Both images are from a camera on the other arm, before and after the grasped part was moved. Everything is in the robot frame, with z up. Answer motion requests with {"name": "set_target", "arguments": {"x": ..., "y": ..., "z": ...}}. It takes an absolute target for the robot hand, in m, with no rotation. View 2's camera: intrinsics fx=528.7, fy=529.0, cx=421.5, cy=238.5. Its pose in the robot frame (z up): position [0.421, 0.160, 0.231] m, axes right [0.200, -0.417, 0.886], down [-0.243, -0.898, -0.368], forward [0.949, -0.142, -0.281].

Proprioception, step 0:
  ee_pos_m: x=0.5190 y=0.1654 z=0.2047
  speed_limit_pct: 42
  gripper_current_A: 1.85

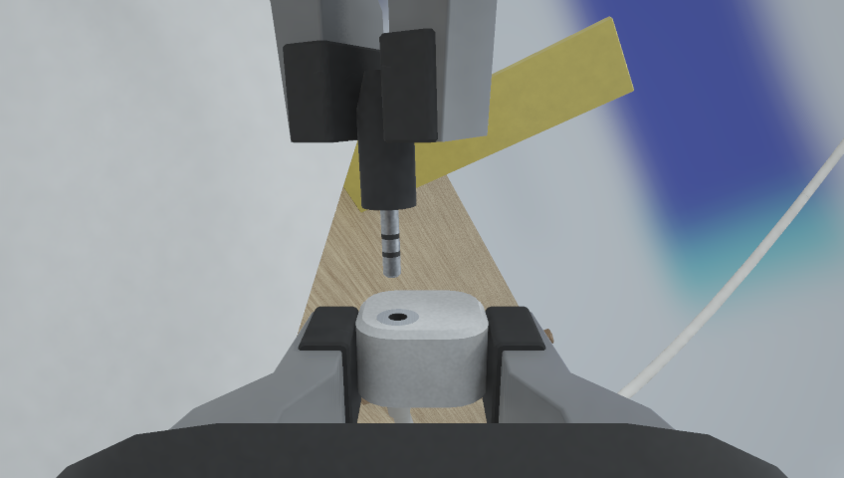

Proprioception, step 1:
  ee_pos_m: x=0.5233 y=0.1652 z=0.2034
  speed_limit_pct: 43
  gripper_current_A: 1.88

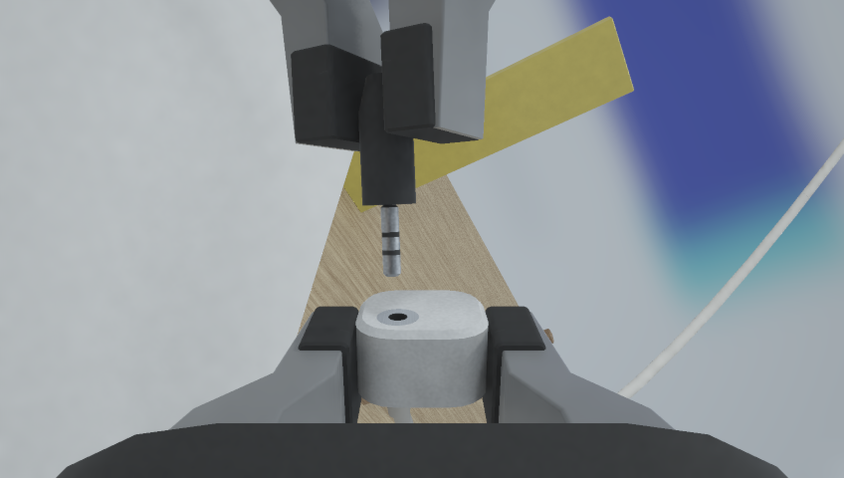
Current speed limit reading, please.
43%

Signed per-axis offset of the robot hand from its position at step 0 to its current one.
x=0.0043 y=-0.0002 z=-0.0013
